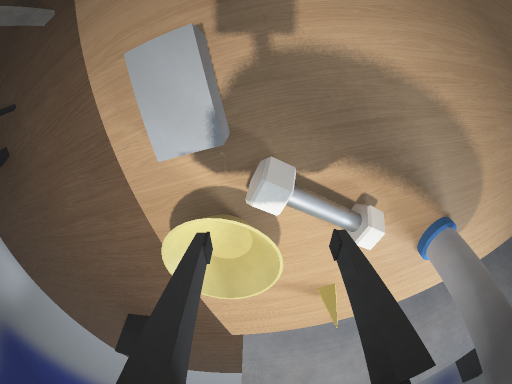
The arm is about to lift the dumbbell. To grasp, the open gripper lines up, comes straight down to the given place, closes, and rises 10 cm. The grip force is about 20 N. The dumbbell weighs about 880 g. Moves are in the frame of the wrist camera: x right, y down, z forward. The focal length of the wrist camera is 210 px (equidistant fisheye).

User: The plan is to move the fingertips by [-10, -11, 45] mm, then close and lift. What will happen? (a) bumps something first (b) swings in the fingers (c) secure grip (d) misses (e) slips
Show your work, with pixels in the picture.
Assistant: Open fingertips: [210, 217] and [304, 216]
Their height above the table: 54 mm
Way in: clear.
Between the pads: nothing. They close 4 mm short of it.
Answer: d
